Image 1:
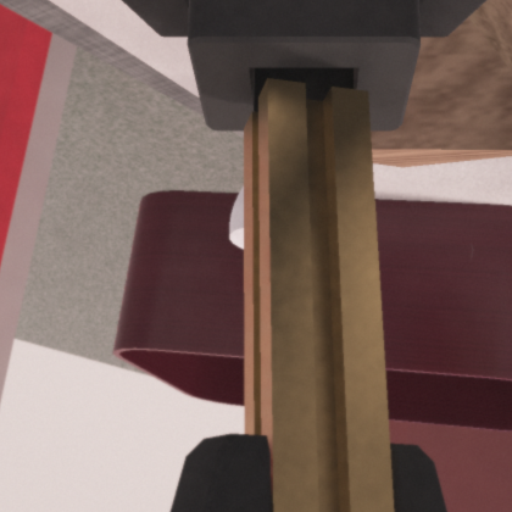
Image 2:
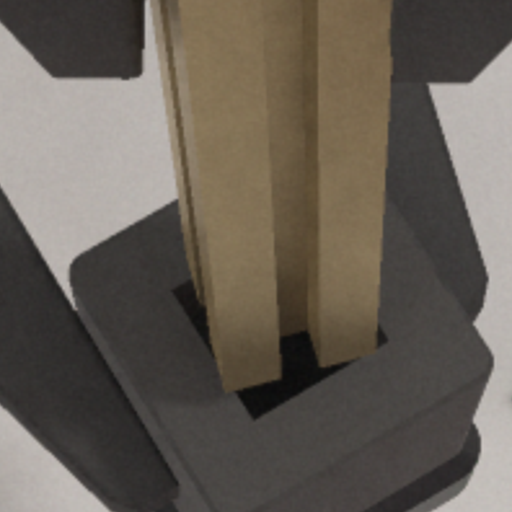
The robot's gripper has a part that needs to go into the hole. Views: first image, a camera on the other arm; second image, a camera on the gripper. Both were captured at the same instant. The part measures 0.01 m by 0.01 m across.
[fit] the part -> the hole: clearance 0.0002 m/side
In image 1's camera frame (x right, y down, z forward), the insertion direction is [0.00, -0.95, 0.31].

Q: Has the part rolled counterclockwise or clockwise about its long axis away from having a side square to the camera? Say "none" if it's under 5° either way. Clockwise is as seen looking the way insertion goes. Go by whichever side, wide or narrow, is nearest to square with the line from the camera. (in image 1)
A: Clockwise
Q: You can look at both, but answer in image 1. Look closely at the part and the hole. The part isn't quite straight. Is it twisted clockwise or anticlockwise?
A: clockwise
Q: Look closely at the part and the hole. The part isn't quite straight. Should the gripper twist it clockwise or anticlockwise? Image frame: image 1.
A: anticlockwise
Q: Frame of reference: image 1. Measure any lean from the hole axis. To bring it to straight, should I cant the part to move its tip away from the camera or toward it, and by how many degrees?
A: Tip toward the camera, 6.3°
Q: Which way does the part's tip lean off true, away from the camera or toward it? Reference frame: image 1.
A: Away
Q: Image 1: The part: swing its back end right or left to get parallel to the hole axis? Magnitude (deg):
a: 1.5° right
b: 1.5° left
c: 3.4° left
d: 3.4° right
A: b
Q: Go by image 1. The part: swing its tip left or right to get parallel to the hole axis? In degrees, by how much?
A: 1.5° right
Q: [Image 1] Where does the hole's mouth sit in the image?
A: (304, 91)
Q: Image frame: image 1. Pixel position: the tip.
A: (304, 110)
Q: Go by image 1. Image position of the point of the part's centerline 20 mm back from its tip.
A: (310, 301)
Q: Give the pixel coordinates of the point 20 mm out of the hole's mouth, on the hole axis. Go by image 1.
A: (304, 285)
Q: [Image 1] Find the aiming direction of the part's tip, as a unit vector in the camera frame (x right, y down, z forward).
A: [-0.03, -0.91, 0.41]
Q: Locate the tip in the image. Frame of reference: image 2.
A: (280, 304)
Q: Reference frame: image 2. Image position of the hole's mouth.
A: (280, 315)
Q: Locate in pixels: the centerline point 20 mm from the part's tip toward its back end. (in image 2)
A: (272, 158)
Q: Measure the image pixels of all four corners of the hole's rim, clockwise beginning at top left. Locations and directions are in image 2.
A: (171, 290), (306, 212), (389, 341), (253, 421)
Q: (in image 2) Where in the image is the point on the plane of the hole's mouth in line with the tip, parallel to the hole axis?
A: (279, 314)
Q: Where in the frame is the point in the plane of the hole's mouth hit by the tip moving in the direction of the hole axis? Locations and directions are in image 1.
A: (304, 90)
